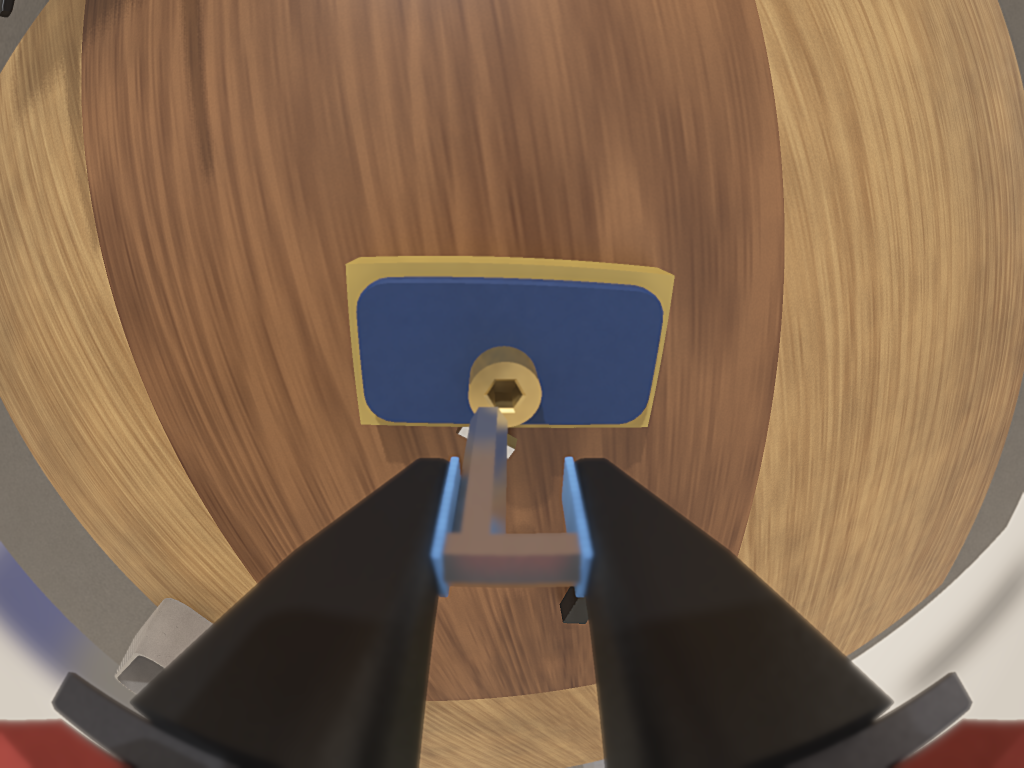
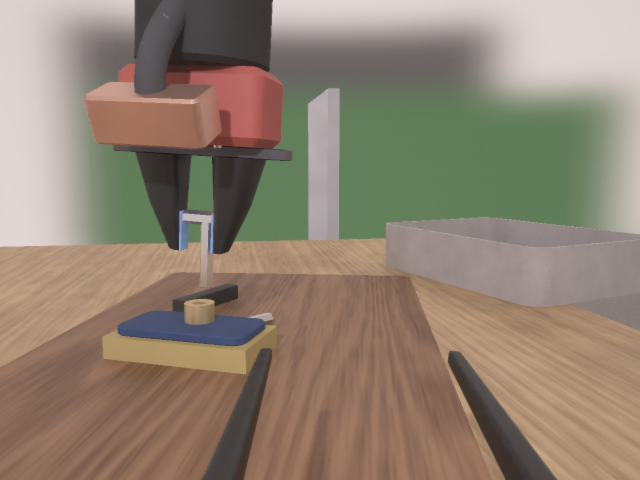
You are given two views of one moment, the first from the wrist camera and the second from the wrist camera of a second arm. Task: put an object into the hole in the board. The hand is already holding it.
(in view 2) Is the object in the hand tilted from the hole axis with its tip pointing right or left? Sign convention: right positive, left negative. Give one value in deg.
-3.0
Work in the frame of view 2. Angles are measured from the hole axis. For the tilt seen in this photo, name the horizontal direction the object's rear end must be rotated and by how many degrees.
Left, 3.0°
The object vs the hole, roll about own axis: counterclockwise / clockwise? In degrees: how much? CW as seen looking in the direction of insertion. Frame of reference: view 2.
Counterclockwise, 2.6 degrees
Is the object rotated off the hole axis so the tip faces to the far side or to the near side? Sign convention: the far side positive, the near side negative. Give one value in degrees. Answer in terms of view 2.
1.6
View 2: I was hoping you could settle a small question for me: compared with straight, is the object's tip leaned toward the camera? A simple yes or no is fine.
No
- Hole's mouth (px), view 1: (505, 395)
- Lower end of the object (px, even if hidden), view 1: (488, 419)
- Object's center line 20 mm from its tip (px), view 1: (483, 476)
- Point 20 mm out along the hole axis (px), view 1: (509, 442)
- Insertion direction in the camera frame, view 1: [-0.06, -0.42, 0.91]
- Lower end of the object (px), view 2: (205, 286)
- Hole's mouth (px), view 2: (199, 302)
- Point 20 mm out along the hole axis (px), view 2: (198, 268)
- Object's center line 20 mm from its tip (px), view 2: (206, 252)
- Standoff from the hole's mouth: 9 mm
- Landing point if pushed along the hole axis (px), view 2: (206, 302)
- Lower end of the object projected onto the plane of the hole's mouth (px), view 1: (488, 400)
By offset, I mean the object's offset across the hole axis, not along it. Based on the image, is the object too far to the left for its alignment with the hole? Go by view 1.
Yes
